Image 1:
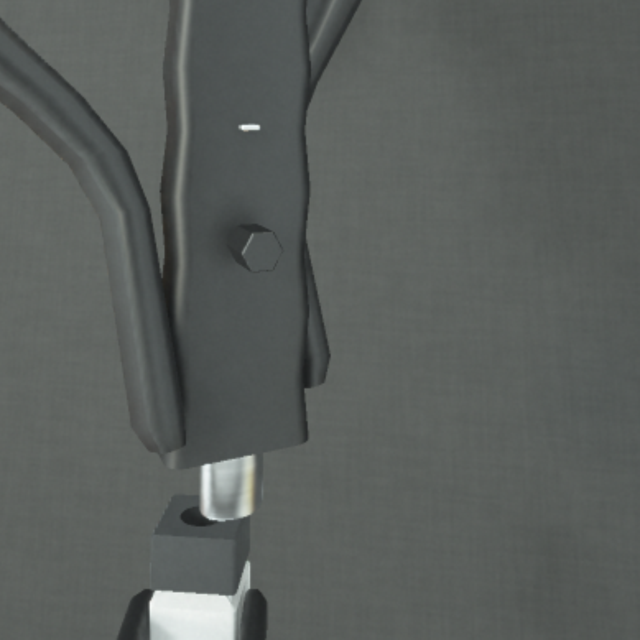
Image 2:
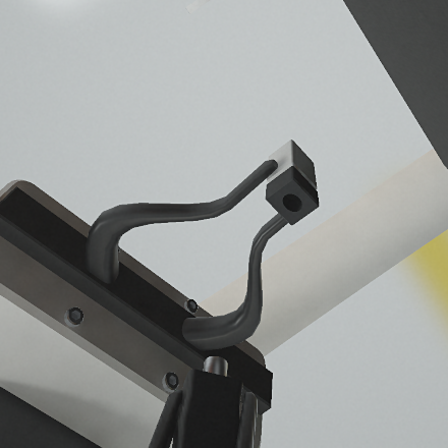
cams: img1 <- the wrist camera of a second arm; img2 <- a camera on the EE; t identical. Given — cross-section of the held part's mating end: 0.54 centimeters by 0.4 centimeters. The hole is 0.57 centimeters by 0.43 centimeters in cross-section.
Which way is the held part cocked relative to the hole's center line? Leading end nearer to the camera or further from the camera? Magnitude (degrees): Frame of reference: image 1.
1.9° nearer
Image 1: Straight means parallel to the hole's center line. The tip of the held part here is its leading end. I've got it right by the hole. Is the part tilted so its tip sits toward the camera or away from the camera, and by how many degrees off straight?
Tip toward the camera, 1.9°
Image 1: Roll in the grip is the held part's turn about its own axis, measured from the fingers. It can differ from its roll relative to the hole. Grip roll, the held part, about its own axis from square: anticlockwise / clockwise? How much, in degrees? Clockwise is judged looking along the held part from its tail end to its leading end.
19.0° clockwise
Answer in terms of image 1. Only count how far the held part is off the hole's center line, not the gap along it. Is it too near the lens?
Yes
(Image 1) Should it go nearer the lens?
No
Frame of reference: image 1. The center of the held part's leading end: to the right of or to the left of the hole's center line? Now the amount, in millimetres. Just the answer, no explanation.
3 mm right
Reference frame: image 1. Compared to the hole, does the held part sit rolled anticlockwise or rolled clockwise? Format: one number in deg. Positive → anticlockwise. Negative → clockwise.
30.4
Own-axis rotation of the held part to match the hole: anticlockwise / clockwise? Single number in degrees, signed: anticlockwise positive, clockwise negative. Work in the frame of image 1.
-30.4
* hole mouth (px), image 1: [202, 515]
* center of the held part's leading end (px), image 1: [231, 506]
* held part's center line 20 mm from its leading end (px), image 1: [235, 263]
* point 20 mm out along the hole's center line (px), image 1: [203, 356]
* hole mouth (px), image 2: [292, 202]
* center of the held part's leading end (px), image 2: [216, 362]
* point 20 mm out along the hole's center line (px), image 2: [294, 257]
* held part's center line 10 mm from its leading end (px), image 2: [210, 405]
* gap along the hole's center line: 20 mm
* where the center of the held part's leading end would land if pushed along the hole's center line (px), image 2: [226, 295]
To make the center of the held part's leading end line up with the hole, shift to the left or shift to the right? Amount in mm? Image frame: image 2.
15 mm right
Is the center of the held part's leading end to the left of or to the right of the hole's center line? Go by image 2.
left
